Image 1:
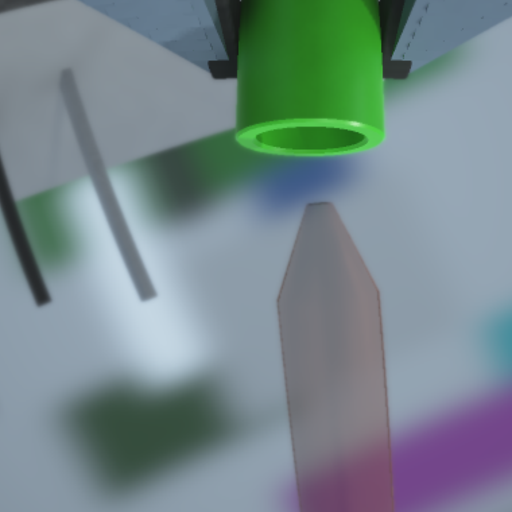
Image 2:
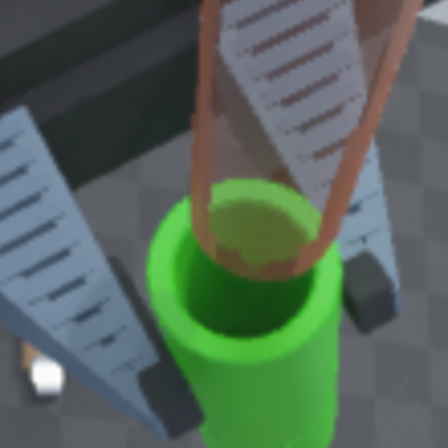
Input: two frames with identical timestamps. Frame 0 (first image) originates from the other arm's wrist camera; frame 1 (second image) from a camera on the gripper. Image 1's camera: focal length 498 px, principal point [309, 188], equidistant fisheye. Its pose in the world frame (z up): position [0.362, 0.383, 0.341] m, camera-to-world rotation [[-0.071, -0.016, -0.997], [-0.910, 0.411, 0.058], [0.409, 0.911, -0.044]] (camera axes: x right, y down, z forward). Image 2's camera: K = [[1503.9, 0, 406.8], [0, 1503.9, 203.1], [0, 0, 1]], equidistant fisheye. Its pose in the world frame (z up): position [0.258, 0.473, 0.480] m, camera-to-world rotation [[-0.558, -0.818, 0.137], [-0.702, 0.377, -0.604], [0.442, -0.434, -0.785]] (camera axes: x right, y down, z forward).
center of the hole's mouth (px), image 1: [310, 141]
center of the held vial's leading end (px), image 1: [319, 203]
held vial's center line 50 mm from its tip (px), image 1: [346, 500]
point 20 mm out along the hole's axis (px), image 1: [310, 274]
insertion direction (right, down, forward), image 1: [0.00, -0.99, 0.14]
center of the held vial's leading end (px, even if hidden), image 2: [256, 249]
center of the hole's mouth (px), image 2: [243, 269]
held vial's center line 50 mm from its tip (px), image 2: [298, 52]
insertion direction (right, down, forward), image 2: [-0.06, 0.34, 0.94]
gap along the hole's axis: 9.2 mm
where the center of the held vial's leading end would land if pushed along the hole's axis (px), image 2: [260, 275]
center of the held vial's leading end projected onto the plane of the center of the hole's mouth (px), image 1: [319, 143]

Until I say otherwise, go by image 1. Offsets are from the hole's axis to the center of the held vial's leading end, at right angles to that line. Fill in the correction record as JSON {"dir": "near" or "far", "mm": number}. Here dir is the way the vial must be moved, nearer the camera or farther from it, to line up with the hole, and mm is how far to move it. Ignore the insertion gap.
{"dir": "near", "mm": 1.6}

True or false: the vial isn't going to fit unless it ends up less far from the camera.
True

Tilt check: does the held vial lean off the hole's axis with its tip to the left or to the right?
left

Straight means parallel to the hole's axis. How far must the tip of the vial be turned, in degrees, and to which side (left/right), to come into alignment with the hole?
5.1 degrees, right

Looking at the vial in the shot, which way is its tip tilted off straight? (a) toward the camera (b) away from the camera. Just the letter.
a

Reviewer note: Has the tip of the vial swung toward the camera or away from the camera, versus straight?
The tip has swung 3.1° toward the camera.

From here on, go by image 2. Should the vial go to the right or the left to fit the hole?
It should go to the left.

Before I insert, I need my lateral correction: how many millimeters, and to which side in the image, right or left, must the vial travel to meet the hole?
1.8 mm, left
